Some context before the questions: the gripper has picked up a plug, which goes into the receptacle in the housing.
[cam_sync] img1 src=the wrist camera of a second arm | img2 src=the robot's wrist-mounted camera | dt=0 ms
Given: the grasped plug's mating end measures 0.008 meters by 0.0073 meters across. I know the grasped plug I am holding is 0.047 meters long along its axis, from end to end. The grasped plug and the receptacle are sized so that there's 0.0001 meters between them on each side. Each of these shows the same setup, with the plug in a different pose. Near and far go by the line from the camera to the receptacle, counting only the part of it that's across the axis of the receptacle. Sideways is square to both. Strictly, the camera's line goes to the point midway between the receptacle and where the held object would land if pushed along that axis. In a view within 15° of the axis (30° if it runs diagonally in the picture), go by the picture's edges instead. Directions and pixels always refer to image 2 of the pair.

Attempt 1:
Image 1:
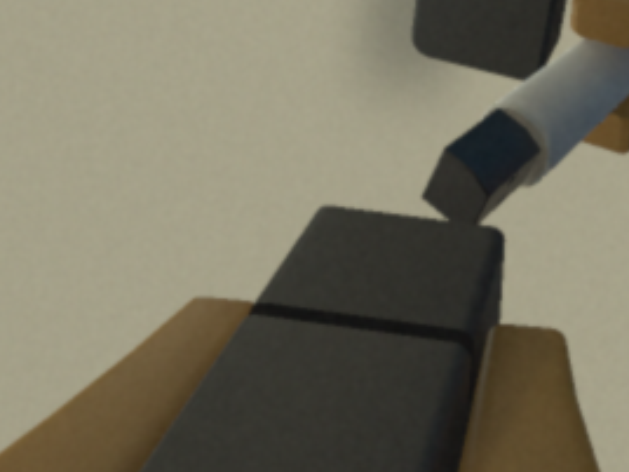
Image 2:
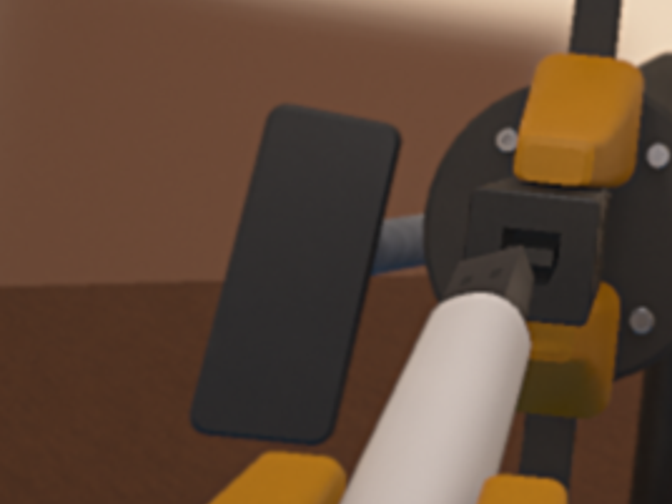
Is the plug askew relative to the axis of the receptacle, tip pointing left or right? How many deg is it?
right, 1°
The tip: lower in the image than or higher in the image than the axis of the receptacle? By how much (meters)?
0.000 m
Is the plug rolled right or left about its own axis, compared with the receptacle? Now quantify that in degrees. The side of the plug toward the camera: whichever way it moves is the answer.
left, 22°

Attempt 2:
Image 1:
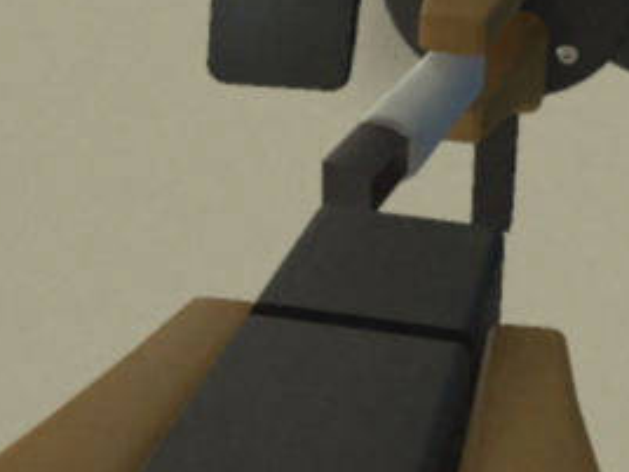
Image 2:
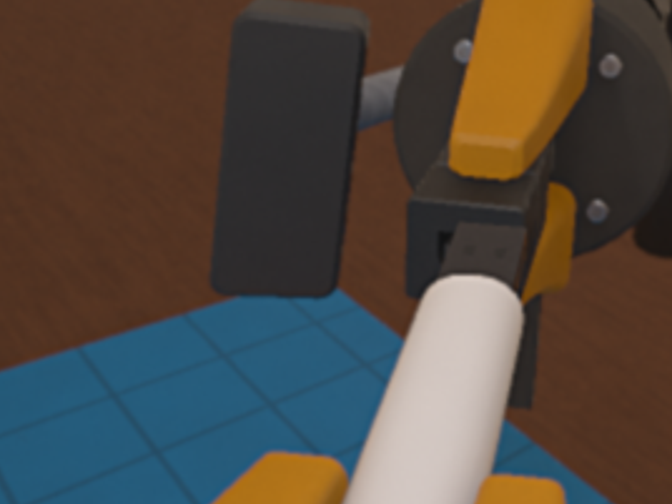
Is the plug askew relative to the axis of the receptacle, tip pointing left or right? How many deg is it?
left, 4°
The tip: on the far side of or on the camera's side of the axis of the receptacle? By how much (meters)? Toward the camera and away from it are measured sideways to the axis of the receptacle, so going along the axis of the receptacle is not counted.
camera's side, 0.019 m
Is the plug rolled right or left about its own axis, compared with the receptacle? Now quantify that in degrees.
0°
